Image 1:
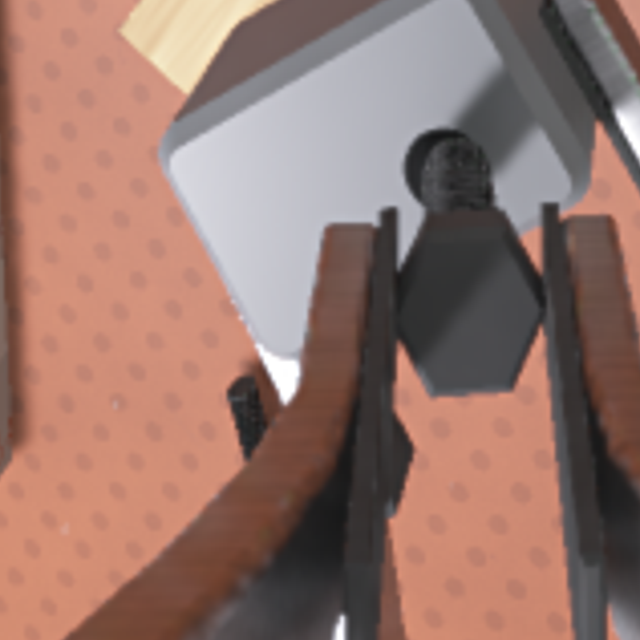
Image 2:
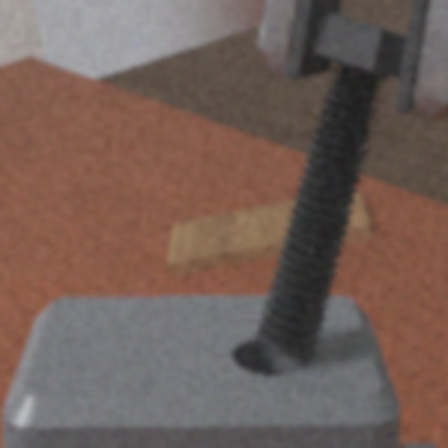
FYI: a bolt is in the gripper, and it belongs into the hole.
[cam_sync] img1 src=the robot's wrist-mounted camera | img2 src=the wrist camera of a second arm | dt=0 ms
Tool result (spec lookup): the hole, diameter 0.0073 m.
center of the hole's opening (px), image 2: x=271, y=355
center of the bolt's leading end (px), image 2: x=284, y=346

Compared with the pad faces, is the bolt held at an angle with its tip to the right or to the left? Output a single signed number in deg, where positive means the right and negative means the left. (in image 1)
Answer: -2

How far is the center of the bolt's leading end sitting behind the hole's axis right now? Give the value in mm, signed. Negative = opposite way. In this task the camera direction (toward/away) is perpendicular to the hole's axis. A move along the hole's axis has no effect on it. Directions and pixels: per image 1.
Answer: -0.7

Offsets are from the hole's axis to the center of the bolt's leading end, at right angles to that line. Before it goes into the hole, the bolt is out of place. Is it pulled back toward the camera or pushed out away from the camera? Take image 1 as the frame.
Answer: Pulled back
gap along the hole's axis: 1.0 mm

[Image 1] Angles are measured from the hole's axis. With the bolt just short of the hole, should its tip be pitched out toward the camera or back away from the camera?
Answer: Out toward the camera

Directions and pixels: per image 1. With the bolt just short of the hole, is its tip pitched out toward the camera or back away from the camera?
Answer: Back away from the camera
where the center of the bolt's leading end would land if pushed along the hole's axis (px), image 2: x=284, y=357
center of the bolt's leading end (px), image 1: x=457, y=174
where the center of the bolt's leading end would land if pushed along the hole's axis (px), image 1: x=458, y=167
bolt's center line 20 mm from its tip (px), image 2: x=343, y=130
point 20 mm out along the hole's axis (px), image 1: x=399, y=334

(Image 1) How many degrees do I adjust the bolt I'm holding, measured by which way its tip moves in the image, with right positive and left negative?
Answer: 6°

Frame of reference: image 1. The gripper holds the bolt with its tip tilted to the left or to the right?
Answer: The tip is tilted to the left.
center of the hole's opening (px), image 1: x=444, y=171
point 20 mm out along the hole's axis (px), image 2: x=272, y=136
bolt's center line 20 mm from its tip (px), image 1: x=464, y=257
